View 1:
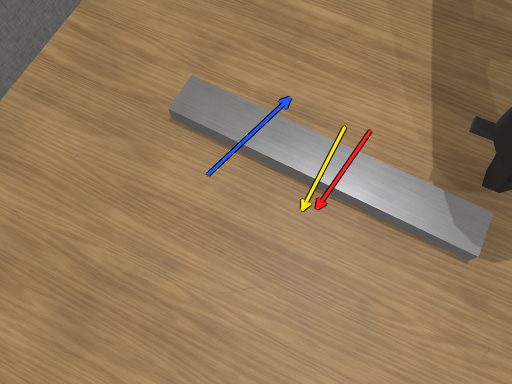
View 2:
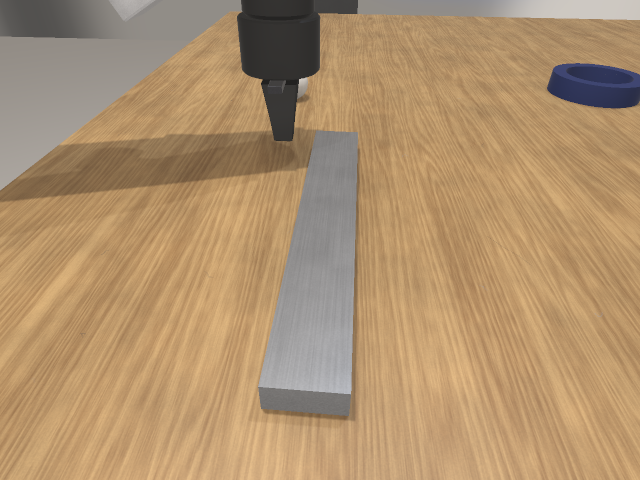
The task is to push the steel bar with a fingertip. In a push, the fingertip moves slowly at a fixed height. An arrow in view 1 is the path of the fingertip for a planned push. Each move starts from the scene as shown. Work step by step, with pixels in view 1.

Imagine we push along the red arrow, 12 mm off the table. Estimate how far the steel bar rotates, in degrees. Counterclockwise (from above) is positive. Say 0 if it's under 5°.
Center of mass: (321, 162)
Path: (369, 131) to (317, 207)
Looking along the push, its line passes 19 mm left of the center of mass.
Pushing on the left turns it clockwise.
Answer: -27

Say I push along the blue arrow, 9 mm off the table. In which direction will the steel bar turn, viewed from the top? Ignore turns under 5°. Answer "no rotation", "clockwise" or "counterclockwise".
Center of mass: (321, 162)
Path: (208, 174) to (289, 98)
Looking along the push, its line passes 61 mm left of the center of mass.
Pushing on the left turns it clockwise.
Answer: clockwise
